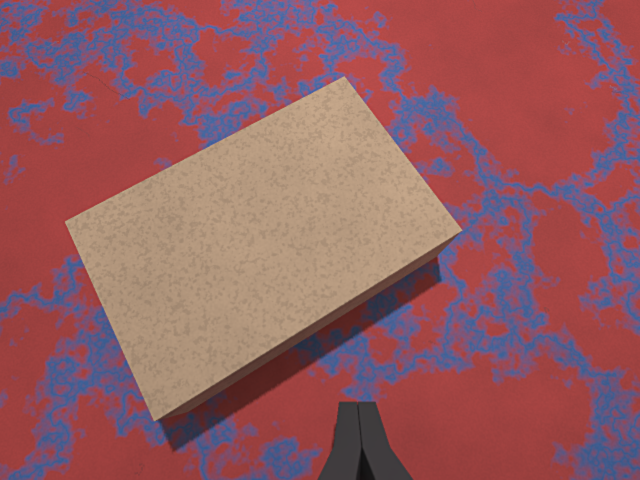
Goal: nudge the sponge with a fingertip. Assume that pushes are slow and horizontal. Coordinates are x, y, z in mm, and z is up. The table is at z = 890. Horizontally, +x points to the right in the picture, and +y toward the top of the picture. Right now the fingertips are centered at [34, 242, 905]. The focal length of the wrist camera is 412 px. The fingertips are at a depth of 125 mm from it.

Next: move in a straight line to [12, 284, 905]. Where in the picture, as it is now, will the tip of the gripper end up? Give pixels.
[289, 281]

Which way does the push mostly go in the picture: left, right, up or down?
up

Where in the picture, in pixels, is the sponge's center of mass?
[268, 240]

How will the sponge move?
It slides along with almost no turn.
